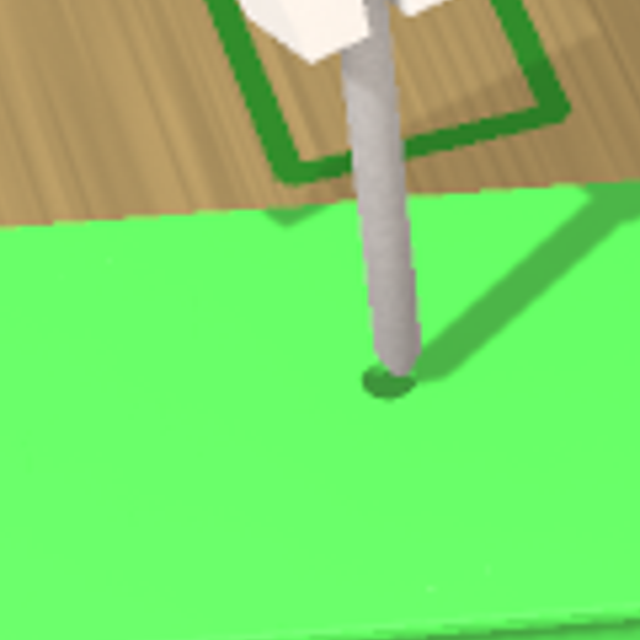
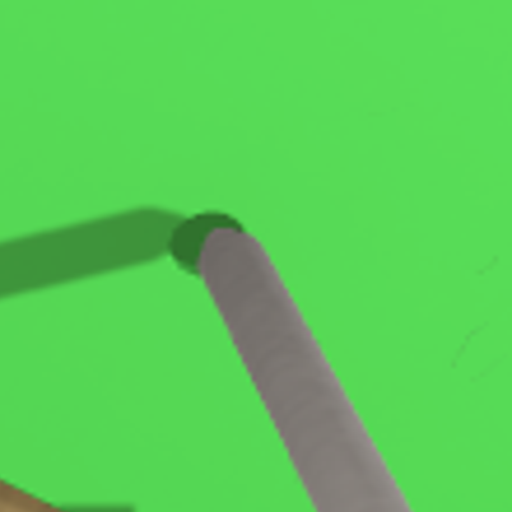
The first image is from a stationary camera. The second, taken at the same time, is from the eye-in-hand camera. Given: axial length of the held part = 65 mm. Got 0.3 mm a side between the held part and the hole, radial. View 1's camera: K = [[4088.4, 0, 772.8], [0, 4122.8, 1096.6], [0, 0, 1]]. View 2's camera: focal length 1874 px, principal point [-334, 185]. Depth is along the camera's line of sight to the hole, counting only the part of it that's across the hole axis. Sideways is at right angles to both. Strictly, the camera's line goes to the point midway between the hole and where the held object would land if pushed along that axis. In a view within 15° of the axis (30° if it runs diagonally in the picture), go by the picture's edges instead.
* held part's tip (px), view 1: [400, 367]
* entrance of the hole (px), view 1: [389, 378]
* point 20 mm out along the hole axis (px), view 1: [371, 217]
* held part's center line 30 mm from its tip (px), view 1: [373, 118]
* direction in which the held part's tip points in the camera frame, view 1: [0.00, 0.57, 0.82]
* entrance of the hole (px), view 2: [207, 245]
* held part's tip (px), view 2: [221, 241]
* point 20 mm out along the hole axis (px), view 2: [292, 411]
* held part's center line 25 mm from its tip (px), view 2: [338, 463]
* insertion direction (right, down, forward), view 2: [0.00, -0.47, 0.88]
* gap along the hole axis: 3.0 mm
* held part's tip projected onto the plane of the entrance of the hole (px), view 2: [209, 219]
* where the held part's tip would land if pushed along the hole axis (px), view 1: [403, 391]
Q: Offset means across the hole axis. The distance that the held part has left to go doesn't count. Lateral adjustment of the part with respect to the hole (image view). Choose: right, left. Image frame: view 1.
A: Left
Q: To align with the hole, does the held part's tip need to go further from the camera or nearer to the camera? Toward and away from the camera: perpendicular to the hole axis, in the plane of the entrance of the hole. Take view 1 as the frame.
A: further
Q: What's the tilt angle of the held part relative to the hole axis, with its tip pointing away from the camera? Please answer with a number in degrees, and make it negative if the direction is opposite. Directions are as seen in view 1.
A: 0.0
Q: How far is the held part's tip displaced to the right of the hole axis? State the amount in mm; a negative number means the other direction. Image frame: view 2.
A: 1.0
